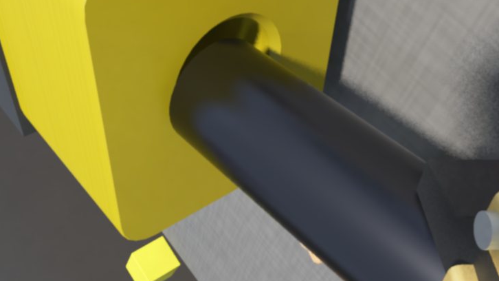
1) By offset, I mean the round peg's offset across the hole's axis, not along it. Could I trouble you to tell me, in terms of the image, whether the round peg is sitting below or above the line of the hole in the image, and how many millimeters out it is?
Below, 4.7 mm
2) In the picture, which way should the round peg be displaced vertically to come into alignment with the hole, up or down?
Up
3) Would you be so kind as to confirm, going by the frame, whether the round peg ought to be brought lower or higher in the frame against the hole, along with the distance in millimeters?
Higher, 4.7 mm
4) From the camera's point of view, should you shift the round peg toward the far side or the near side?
The far side
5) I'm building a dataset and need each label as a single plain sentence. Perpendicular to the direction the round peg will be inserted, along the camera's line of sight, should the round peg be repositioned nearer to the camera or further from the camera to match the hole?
It should be repositioned further from the camera.
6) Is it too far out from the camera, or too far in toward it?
Too far in toward the camera, 3.8 mm.
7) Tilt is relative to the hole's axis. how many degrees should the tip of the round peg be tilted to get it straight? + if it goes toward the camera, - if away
-2°
